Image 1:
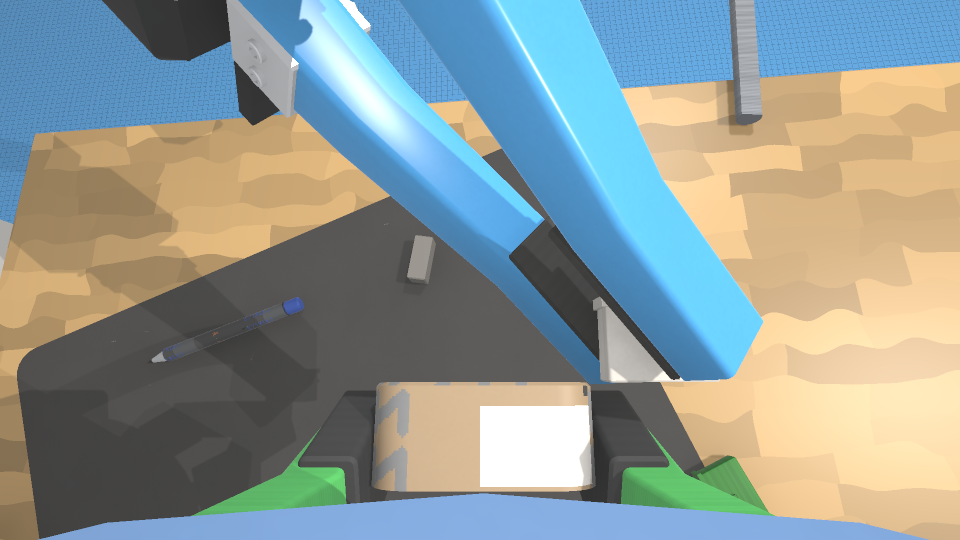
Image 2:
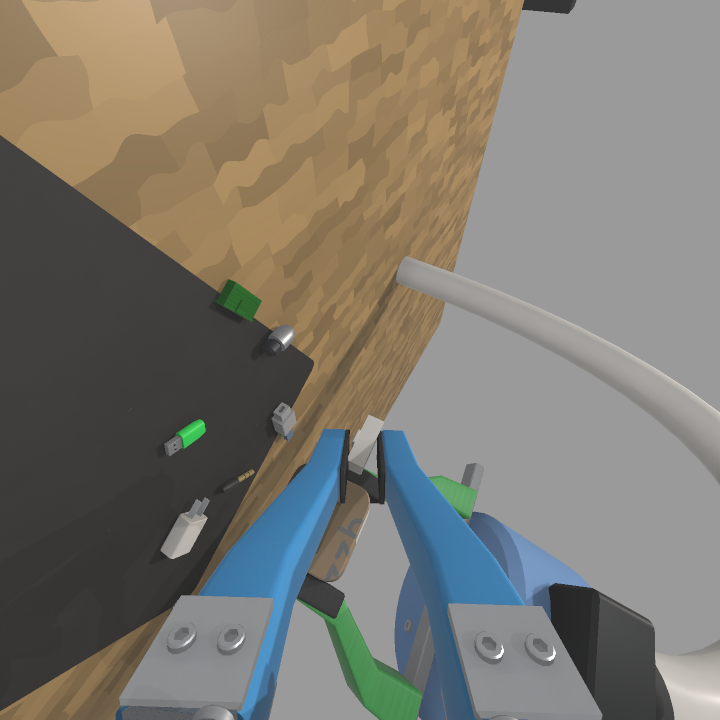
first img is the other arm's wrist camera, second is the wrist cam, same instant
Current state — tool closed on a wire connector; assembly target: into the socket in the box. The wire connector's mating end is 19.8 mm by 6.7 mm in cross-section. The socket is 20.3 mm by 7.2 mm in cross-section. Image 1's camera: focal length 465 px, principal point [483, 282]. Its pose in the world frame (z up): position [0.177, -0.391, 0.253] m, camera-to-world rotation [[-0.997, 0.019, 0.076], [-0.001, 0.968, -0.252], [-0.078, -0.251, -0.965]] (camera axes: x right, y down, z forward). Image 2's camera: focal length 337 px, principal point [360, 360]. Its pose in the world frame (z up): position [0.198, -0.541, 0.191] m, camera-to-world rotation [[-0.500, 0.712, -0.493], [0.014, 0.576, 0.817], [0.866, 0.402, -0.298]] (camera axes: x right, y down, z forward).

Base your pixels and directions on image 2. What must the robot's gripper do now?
Tilt the wire connector's tail end 4 deg left and 2 deg up in the image, pivoting on its leading end. Shift the wire connector 16.7 mm left and 29.2 mm down in the image. Then push it straight in.
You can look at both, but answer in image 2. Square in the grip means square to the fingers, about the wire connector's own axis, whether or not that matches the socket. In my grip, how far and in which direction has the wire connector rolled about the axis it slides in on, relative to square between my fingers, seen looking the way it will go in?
24° clockwise
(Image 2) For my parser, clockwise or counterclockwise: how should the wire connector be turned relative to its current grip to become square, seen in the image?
counterclockwise
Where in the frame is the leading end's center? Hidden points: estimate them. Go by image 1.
[658, 381]
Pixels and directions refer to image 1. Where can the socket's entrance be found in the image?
[475, 384]
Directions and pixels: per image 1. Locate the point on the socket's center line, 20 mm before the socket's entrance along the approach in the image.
[475, 280]
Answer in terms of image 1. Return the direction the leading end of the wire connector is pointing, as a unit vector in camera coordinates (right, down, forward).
[0.01, 0.99, -0.17]
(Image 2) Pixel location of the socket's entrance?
[321, 523]
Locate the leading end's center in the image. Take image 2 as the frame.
[363, 451]
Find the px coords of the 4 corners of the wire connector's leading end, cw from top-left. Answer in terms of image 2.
[365, 429], [378, 435], [360, 475], [346, 468]
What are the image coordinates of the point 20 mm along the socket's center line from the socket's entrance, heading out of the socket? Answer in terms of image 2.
[316, 514]
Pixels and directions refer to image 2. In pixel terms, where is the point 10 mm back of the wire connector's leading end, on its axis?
[364, 444]
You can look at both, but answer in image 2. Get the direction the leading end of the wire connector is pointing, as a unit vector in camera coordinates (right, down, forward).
[-0.06, 0.54, 0.84]
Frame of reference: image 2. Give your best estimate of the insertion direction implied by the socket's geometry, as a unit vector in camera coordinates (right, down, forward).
[0.00, 0.57, 0.82]
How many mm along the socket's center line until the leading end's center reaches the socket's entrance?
0.4 mm
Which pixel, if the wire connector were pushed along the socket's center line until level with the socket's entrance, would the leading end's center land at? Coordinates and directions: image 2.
[363, 452]
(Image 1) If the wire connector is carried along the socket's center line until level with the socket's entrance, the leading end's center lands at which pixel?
[658, 383]
